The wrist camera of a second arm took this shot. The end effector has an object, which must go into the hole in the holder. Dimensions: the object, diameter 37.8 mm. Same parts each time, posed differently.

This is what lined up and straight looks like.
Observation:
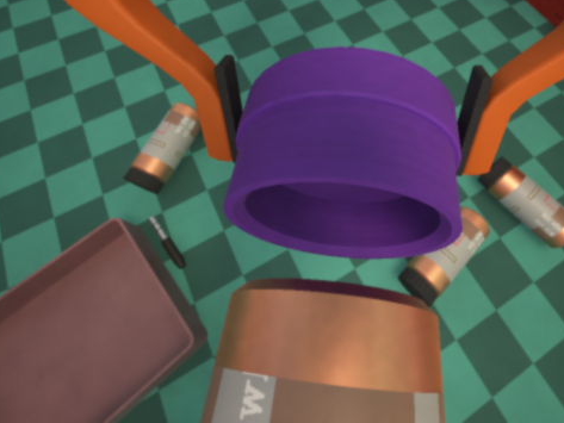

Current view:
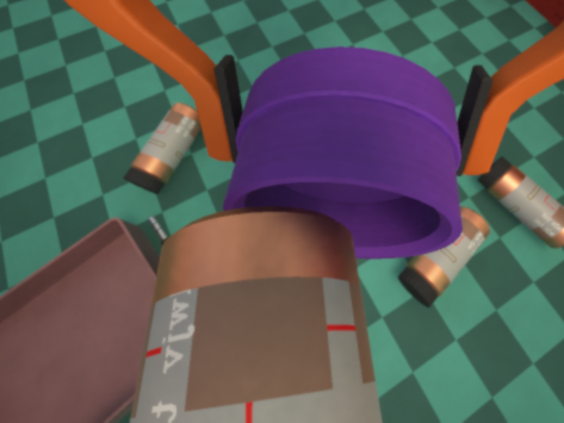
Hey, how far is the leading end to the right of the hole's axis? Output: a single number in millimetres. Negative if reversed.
-15.8
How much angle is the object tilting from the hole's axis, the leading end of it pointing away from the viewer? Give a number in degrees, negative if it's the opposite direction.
+4.5
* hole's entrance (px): (339,229)
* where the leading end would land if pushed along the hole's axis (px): (266,223)

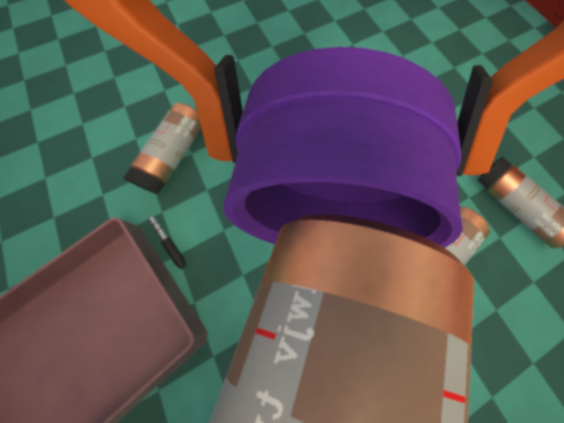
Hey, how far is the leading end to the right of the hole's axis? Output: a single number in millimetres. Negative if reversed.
+7.0
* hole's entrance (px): (339,229)
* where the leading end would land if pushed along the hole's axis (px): (373,230)

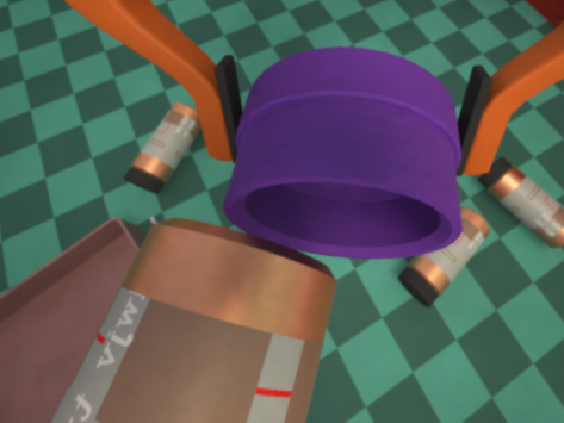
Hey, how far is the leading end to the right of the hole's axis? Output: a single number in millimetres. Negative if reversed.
-17.9
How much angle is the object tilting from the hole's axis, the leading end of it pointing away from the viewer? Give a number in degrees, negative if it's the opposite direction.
-5.3
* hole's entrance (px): (339,229)
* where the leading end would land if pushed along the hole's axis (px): (256,220)

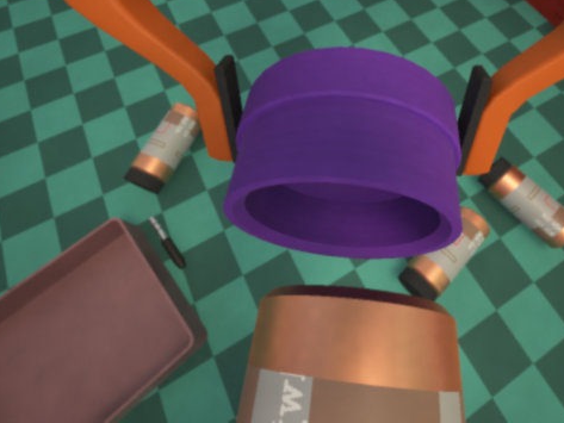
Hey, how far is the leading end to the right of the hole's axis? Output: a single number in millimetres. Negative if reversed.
+4.3
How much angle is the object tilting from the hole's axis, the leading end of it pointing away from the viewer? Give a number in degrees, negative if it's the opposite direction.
0.0
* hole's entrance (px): (339,229)
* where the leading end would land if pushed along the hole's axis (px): (359,237)
